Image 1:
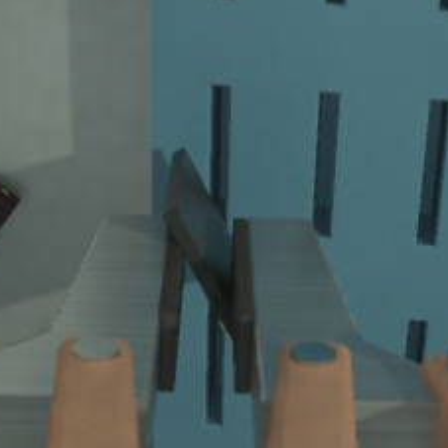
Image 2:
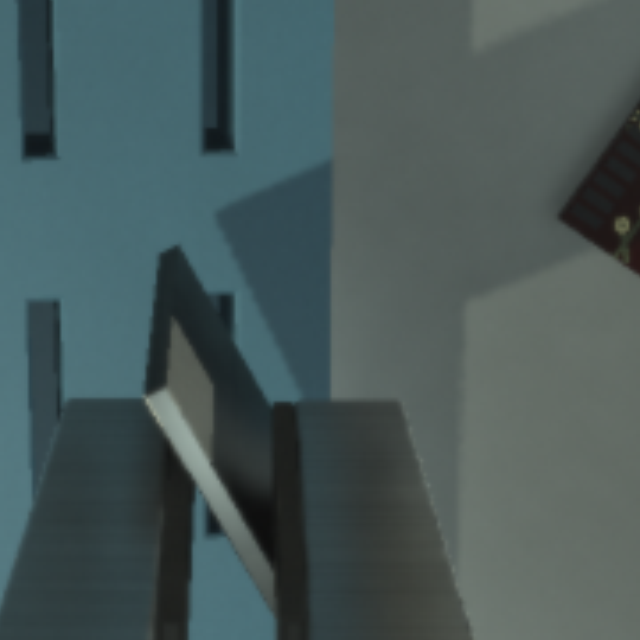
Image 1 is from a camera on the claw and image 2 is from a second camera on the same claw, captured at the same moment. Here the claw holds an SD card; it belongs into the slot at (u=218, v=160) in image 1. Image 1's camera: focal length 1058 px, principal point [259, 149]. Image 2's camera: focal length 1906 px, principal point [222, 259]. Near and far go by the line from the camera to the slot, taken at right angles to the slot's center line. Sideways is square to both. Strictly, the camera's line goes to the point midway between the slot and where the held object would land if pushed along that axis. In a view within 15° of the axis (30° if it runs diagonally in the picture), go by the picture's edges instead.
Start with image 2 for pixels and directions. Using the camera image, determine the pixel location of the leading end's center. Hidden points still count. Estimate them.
[228, 352]

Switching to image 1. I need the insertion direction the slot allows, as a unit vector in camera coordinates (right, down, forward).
[0.12, -0.36, 0.93]

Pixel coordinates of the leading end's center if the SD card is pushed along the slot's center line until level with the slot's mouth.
[216, 203]

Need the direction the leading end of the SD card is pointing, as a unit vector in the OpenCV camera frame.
[-0.04, -0.25, 0.97]

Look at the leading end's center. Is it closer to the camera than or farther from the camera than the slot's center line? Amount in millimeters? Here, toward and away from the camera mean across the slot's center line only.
7.4 mm farther

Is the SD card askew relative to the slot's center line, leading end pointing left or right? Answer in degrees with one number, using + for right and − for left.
-6

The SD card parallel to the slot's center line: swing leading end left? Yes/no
no

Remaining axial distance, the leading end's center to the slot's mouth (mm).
4.2 mm

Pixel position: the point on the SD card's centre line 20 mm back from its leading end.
[211, 257]

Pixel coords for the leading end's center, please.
[212, 214]

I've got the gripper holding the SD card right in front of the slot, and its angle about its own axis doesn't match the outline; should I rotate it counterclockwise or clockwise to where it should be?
Rotate it 28° clockwise.

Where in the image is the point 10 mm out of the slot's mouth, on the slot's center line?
[208, 184]

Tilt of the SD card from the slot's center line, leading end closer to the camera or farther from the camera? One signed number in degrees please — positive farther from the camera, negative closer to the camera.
9

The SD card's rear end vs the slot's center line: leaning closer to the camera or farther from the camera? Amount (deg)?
9 degrees closer

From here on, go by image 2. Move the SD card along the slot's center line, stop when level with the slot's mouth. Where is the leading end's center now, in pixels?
[222, 340]

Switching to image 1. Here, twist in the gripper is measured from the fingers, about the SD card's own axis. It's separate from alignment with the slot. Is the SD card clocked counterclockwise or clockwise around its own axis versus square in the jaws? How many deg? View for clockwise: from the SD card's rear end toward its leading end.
28 degrees counterclockwise

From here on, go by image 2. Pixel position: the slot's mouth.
[221, 415]

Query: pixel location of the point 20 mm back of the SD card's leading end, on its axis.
[227, 445]

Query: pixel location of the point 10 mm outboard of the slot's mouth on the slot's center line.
[236, 449]

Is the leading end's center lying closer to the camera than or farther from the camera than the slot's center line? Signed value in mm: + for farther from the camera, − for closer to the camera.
-7.1

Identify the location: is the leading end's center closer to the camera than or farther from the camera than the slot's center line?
closer

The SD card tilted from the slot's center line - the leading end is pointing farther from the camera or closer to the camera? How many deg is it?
3 degrees closer

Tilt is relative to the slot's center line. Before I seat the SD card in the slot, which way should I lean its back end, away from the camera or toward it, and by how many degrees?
Toward the camera, by 3 degrees.
